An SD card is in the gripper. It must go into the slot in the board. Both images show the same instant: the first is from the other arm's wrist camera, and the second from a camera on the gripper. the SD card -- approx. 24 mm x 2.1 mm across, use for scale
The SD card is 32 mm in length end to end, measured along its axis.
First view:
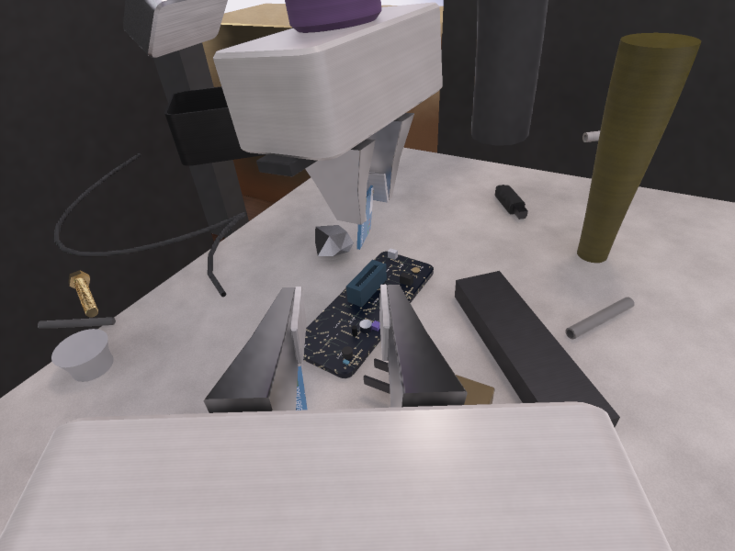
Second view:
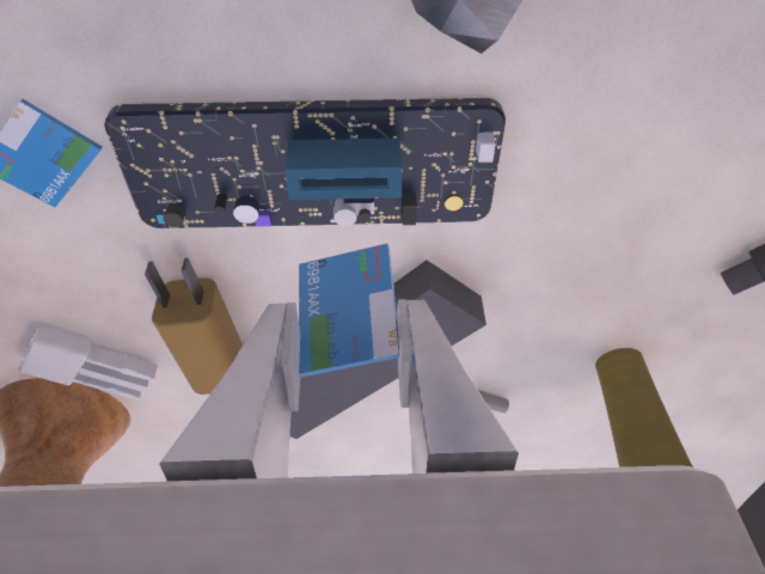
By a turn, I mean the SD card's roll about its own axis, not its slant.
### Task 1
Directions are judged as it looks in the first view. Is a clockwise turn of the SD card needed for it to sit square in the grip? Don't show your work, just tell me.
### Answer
yes
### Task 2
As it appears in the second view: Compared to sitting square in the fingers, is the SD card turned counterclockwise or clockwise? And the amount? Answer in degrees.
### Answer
counterclockwise, 16°
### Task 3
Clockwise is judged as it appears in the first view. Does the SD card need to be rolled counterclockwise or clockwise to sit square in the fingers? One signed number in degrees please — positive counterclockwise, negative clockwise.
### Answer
-16
